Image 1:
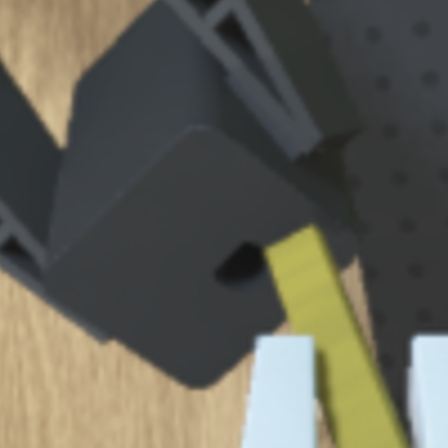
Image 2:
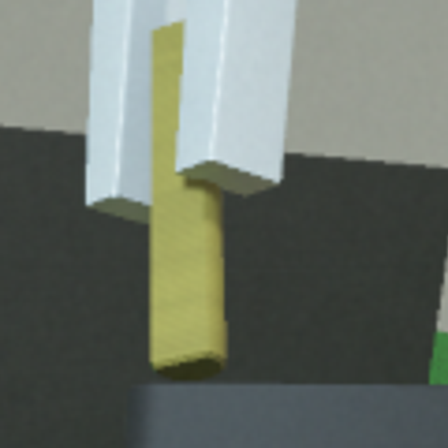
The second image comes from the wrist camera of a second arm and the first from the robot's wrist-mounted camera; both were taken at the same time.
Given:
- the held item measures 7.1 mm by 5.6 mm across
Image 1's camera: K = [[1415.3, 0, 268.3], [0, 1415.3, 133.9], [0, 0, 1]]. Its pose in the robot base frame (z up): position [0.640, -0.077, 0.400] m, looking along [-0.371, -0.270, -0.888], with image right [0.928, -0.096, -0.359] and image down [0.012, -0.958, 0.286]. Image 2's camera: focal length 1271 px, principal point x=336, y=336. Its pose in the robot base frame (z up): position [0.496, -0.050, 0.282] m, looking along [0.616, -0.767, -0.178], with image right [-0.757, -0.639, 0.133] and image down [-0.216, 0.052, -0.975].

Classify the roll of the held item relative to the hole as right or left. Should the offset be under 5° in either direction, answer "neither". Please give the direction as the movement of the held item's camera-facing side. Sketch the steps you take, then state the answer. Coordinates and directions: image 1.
Across its leading end, its midline runs from x=272, y=258 to x=319, y=234
Matched to the hole, that would run from x=278, y=263 to x=313, y=229
So it's rolled about 21° right
Final answer: Right

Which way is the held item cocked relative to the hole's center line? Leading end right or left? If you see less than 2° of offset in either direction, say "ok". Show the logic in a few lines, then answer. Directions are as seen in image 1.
Leading end at x=295, y=246
30 mm back along its center line: x=365, y=431
If it were straight, that would be at x=313, y=418
The difference has a component of 52.6 px right
At about 10.02 px/mm, that's 52.6 / 10.02 = 5.2 mm
Its tail end leans asin(5.2 / 30) = 10° that way, so its leading end points left
Final answer: Left

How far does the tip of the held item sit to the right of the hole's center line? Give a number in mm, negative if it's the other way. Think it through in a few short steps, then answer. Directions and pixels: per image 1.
Leading end at x=295, y=246, hole at x=241, y=265
Gap along the axis ≈ 5.5 mm
Pushed straight in, it lands at x=293, y=220
Its miss has a component of 54.6 px right
Scale that way ≈ 8.21 px/mm
Offset = 54.6 / 8.21 = 6.7 mm
Final answer: 6.7

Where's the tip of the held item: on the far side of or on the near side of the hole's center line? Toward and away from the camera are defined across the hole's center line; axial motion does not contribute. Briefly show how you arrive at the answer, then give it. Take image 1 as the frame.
Image 1: leading end at x=295, y=246, hole at x=241, y=265
Image 2: leading end at x=189, y=368, hole at x=281, y=424
Let g be the gap along the axis, d the offset away from image 1's camera, and s the offset to the right in image 1
s ≈ 6.7 mm
In image 1 it looks -2.0 mm out along the axis: 0.58 g + 0.82 d - 0.03 s = -2.0
In image 2 it looks 5.3 mm out along the axis: 0.98 g - 0.13 d - 0.13 s = 5.3
Solving: g = 5.5 mm, d = -6.1 mm
Final answer: Near side

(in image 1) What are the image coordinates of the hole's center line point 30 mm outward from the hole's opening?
x=248, y=432

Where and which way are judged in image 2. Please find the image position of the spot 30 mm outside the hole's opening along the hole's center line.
x=285, y=132

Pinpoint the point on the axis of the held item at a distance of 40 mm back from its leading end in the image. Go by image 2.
x=184, y=36

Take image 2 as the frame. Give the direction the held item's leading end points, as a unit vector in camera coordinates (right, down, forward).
[0.06, 0.90, -0.43]

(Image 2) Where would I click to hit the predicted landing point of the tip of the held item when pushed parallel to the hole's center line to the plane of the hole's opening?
x=187, y=424

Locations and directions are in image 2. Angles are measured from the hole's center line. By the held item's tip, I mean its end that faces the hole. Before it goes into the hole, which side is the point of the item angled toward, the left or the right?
It's angled toward the right.

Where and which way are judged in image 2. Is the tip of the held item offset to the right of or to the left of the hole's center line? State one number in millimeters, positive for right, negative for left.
-9.0
